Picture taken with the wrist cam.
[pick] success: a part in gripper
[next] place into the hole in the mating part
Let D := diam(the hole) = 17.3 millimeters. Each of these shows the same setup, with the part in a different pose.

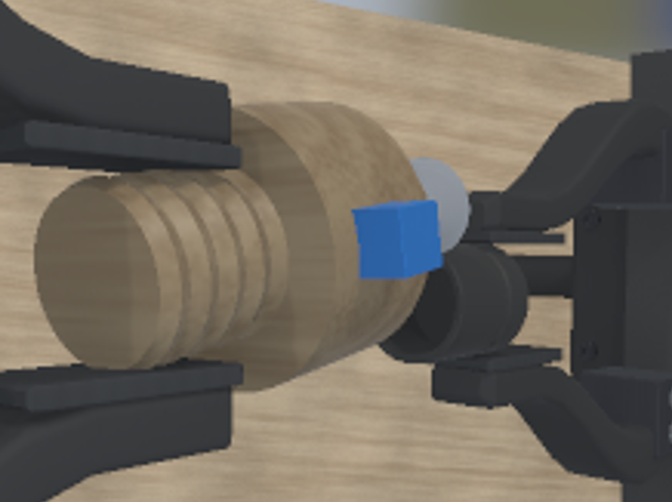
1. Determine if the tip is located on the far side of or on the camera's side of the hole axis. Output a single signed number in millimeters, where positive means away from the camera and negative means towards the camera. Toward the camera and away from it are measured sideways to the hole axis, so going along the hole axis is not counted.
-5.6

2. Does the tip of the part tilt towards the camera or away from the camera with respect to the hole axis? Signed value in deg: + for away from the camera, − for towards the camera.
1
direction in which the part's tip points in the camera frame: [0.55, -0.17, 0.82]

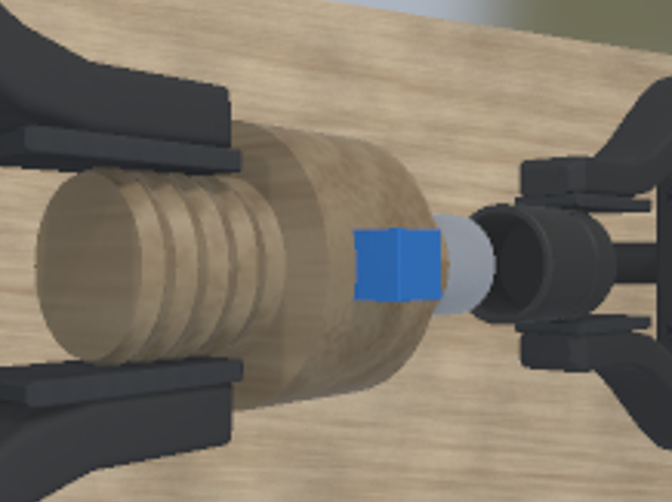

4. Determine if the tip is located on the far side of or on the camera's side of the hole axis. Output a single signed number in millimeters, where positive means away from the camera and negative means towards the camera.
0.0

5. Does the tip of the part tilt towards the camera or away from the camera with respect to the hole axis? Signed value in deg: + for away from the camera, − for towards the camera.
0
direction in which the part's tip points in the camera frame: [0.63, 0.00, 0.78]

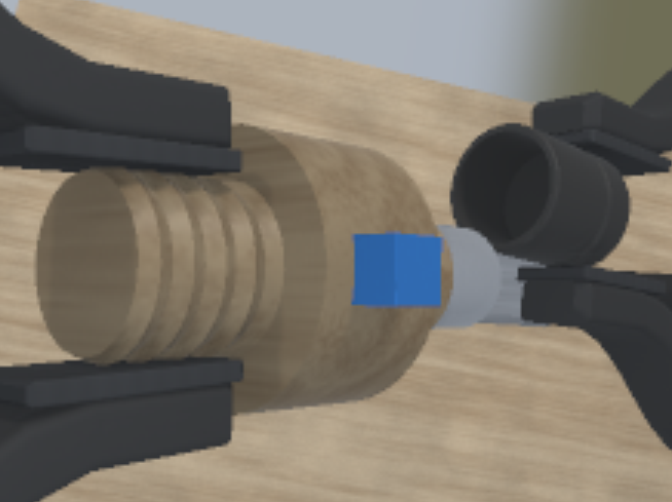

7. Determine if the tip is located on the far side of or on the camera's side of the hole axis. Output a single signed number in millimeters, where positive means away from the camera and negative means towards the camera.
1.6

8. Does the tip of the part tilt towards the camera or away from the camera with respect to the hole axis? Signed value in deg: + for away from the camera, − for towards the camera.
1
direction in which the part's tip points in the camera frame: [0.64, 0.03, 0.76]

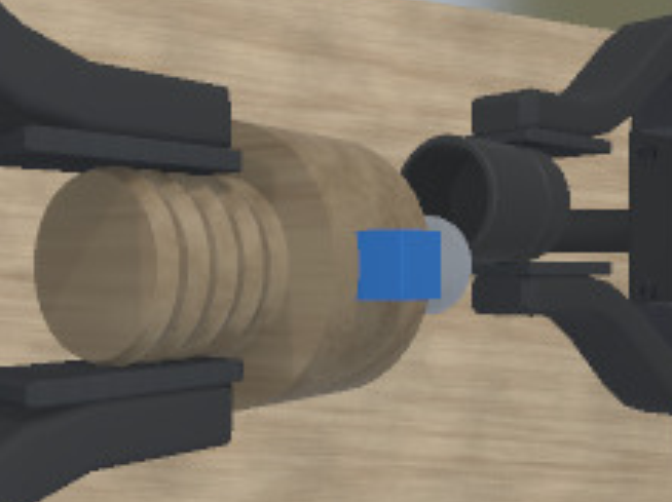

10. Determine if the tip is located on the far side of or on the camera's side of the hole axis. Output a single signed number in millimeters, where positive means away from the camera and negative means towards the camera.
1.0

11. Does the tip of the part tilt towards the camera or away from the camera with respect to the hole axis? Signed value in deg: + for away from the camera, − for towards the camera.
5
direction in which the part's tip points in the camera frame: [0.55, 0.00, 0.83]

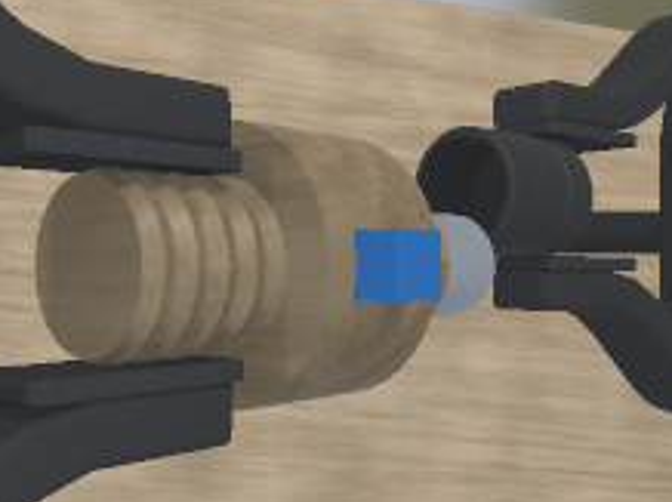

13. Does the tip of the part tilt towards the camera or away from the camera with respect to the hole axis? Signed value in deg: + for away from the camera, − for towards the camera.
3
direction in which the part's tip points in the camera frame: [0.63, 0.00, 0.78]

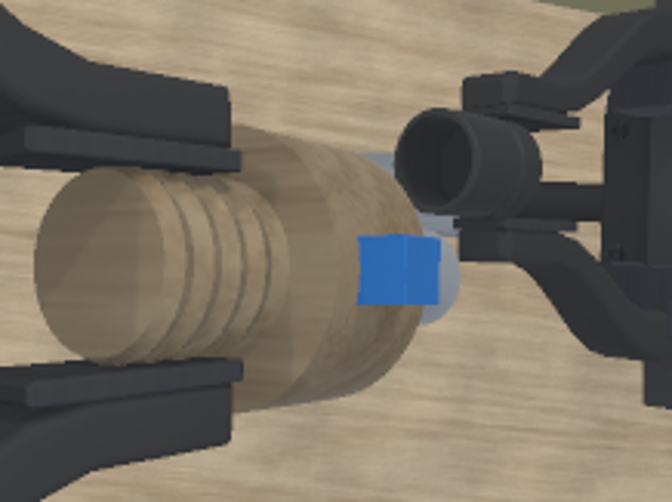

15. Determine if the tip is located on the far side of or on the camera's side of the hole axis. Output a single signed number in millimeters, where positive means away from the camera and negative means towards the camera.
-16.5

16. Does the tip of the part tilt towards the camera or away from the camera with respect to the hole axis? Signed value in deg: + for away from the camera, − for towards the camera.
7
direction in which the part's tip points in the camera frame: [0.52, 0.03, 0.85]

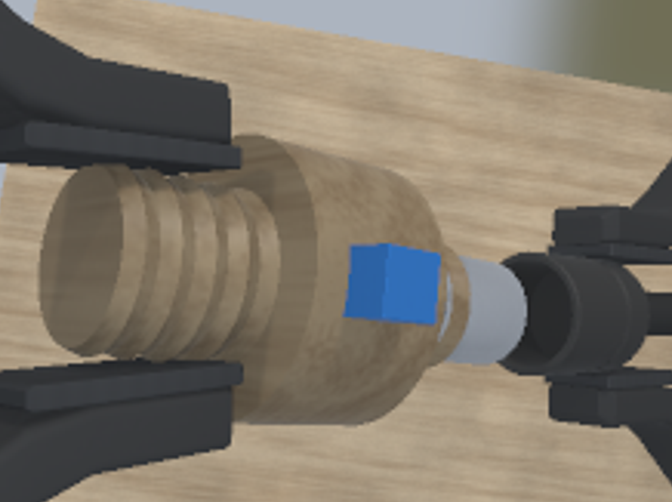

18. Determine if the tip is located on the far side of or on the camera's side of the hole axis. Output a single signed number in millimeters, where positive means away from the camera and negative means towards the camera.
-2.1

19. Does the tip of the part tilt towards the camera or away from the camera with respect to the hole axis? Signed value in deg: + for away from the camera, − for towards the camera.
-4
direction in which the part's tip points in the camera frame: [0.72, 0.13, 0.68]

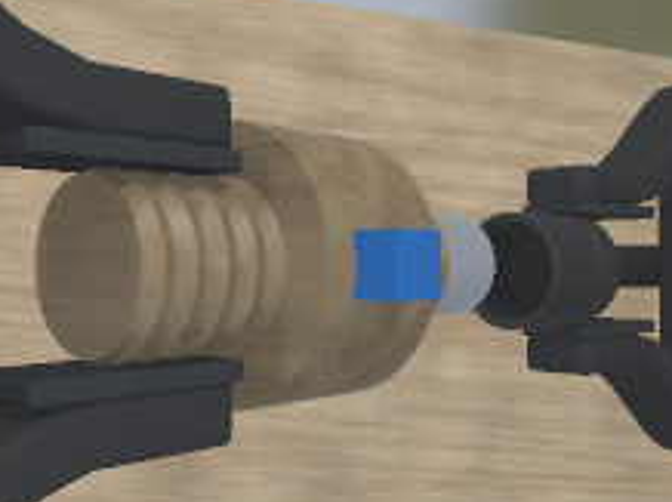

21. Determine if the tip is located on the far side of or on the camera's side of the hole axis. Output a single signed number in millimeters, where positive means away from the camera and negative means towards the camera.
-1.8

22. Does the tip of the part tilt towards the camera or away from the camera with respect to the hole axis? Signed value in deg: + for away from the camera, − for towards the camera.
0
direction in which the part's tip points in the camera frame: [0.63, 0.00, 0.78]
